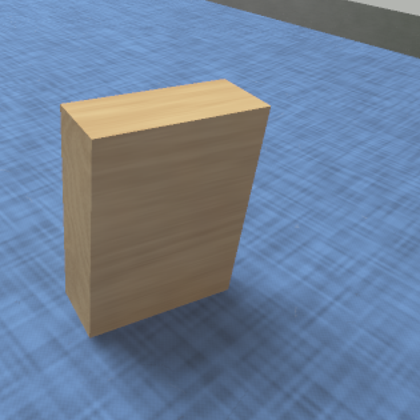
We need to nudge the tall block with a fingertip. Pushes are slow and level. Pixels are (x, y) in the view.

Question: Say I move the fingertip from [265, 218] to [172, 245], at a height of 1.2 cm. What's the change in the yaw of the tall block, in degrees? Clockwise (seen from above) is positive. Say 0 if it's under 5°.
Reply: -9
